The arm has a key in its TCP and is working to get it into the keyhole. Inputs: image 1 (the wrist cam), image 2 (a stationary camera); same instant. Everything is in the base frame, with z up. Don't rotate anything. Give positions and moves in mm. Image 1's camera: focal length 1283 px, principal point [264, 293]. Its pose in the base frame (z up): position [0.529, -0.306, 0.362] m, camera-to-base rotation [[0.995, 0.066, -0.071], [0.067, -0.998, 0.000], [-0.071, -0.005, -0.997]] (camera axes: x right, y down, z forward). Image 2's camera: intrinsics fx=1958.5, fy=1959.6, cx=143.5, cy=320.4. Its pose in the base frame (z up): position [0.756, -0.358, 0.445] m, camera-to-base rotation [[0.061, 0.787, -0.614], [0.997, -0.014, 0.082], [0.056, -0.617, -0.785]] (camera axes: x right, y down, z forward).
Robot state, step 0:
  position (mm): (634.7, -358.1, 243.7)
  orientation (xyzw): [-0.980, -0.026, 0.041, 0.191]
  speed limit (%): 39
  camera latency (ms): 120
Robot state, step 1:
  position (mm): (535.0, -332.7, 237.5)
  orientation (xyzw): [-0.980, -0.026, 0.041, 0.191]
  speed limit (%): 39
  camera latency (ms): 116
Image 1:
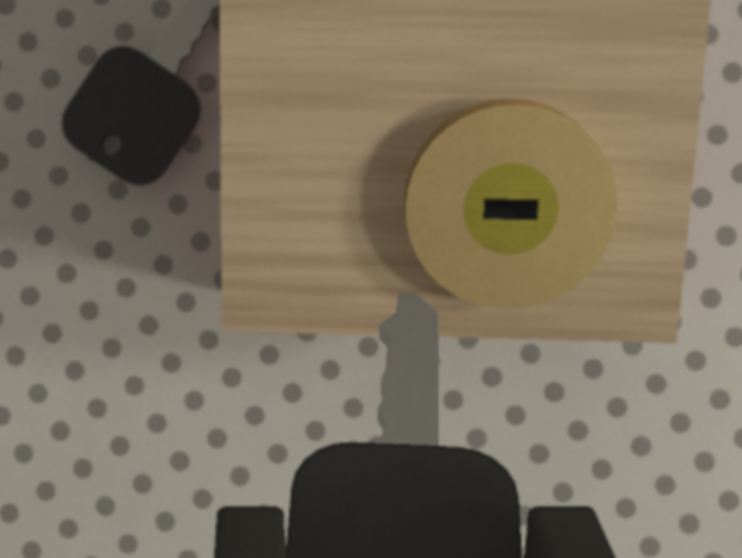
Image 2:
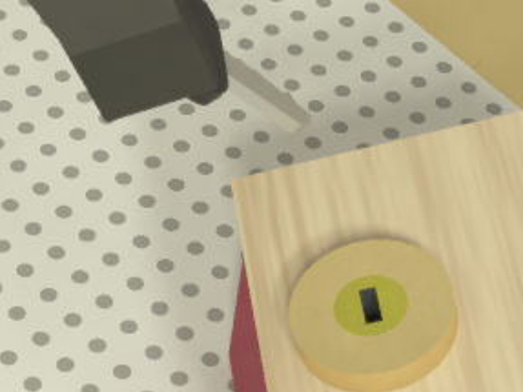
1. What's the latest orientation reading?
[-0.980, -0.026, 0.041, 0.191]
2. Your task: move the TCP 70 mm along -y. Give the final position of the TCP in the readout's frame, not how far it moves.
(535.0, -402.7, 237.5)
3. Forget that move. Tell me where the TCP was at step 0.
(634.7, -358.1, 243.7)
